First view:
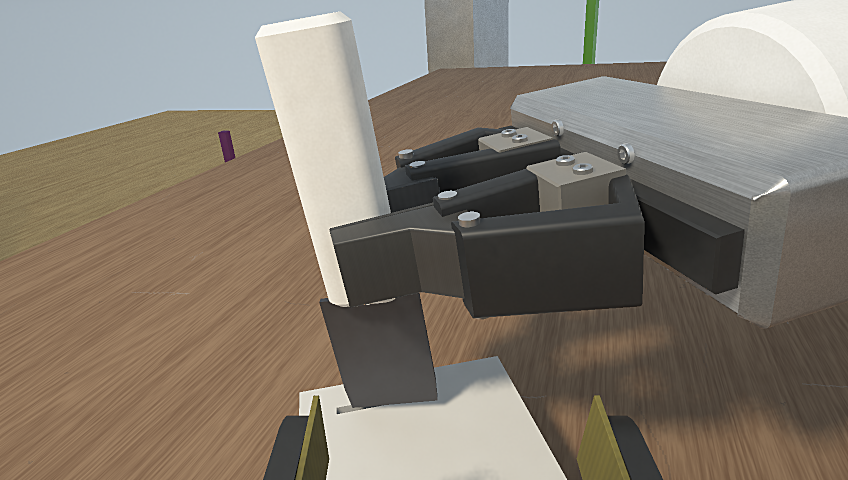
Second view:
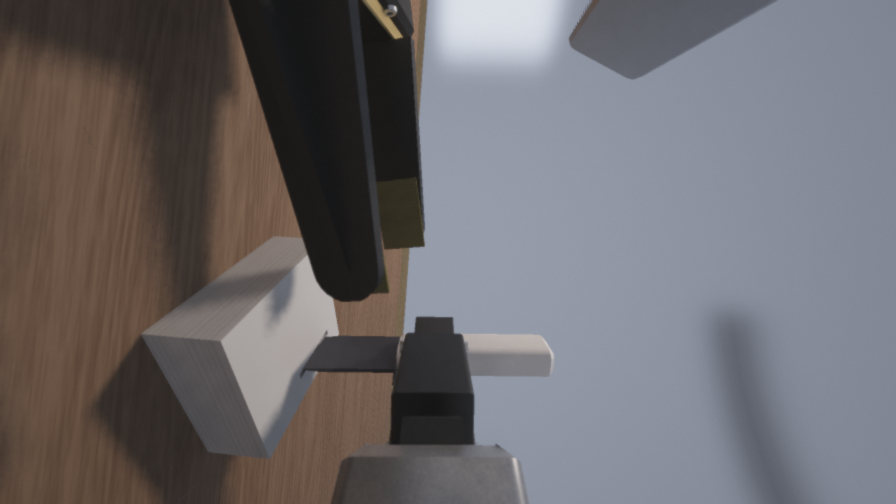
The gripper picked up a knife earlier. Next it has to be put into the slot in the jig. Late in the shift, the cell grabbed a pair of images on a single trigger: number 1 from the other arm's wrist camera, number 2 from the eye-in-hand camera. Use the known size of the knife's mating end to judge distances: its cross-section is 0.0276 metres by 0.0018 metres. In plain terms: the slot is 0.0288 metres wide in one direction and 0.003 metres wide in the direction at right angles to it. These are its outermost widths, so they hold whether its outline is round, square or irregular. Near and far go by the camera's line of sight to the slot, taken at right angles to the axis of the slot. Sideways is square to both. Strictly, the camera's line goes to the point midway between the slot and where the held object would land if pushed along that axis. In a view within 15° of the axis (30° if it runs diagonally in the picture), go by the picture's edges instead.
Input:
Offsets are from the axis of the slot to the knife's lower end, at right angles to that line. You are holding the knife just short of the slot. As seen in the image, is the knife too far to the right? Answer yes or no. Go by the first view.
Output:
Yes
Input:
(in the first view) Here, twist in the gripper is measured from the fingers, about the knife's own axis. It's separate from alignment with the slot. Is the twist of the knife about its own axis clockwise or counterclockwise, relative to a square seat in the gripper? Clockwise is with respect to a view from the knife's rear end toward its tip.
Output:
clockwise
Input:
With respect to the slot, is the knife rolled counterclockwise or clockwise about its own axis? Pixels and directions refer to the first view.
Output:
clockwise
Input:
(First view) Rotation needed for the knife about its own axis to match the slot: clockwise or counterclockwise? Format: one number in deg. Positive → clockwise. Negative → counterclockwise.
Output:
-15
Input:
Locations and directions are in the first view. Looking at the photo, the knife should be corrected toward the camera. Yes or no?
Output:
No
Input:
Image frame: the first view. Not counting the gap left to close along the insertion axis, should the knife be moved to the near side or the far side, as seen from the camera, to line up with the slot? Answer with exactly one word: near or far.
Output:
far
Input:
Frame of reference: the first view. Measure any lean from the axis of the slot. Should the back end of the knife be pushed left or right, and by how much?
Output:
Right, 6°
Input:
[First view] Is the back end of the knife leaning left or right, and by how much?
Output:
Left, 6°
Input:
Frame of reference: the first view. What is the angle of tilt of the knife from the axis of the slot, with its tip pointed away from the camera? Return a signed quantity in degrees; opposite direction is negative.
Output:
0
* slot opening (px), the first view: (382, 402)
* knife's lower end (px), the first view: (394, 403)
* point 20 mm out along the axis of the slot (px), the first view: (376, 349)
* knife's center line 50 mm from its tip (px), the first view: (360, 259)
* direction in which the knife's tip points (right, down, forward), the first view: [0.16, 0.89, 0.43]
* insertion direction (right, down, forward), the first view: [0.07, 0.91, 0.42]
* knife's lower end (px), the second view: (314, 352)
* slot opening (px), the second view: (314, 352)
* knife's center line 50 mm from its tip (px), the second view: (422, 353)
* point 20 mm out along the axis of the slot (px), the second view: (355, 356)
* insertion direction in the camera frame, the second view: [-1.00, -0.07, 0.06]
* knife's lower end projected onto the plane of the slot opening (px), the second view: (310, 351)
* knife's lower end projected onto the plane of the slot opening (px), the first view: (395, 409)
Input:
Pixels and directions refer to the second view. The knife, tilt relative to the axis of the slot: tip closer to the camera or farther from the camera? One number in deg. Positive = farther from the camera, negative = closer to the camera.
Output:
-4
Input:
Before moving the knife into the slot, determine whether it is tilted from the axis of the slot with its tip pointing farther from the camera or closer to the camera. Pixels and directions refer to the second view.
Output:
closer
